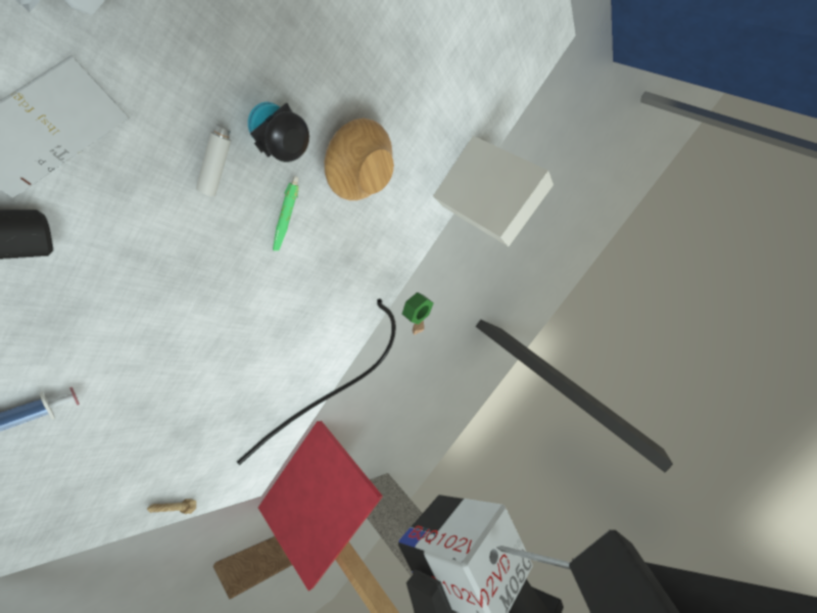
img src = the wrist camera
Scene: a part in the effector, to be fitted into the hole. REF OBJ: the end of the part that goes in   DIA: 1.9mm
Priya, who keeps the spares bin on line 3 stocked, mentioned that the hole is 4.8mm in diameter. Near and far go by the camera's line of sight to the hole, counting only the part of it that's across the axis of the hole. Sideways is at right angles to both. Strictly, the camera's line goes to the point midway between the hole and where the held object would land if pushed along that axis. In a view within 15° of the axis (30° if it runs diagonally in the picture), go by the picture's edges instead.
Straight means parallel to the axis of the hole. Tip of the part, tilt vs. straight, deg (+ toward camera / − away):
-11°
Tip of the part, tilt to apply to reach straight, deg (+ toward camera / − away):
11°
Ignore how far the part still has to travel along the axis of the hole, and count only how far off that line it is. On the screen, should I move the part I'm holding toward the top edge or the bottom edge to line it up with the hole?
bottom
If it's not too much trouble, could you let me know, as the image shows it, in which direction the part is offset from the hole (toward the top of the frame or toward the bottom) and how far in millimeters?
Toward the top of the frame, 2.9 mm
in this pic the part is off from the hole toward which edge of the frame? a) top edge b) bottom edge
a
